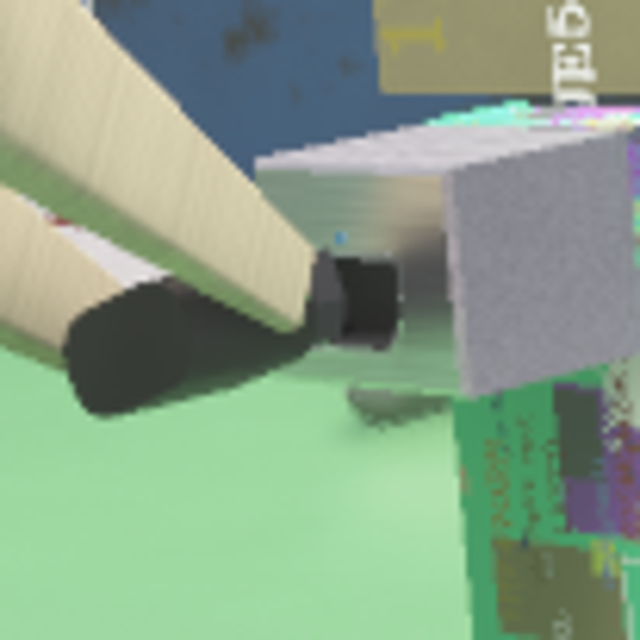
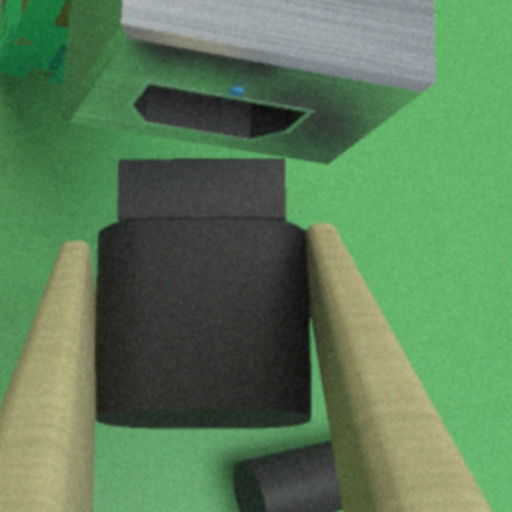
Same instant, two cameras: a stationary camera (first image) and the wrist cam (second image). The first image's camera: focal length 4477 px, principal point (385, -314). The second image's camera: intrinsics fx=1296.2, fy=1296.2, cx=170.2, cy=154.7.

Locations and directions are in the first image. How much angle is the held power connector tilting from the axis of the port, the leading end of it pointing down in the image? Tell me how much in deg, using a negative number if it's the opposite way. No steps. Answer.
0
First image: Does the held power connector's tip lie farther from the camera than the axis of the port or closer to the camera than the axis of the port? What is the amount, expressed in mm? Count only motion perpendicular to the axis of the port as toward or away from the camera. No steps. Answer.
farther, 1 mm
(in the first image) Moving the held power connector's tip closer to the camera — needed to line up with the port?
yes
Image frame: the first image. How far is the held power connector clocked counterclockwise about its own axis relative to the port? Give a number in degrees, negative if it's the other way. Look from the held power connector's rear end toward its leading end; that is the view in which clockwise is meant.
20
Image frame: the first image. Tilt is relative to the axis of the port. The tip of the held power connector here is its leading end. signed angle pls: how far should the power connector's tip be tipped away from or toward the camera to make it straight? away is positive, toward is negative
-3°
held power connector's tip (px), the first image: (295, 311)
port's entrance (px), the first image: (346, 302)
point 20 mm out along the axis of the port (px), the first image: (248, 326)
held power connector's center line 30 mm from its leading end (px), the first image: (149, 345)
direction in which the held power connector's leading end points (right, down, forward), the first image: [0.70, -0.06, 0.72]
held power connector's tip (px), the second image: (202, 173)
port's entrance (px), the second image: (213, 114)
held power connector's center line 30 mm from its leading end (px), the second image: (202, 385)
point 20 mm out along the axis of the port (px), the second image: (207, 247)
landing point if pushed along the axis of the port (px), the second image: (205, 112)
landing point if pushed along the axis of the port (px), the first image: (340, 300)
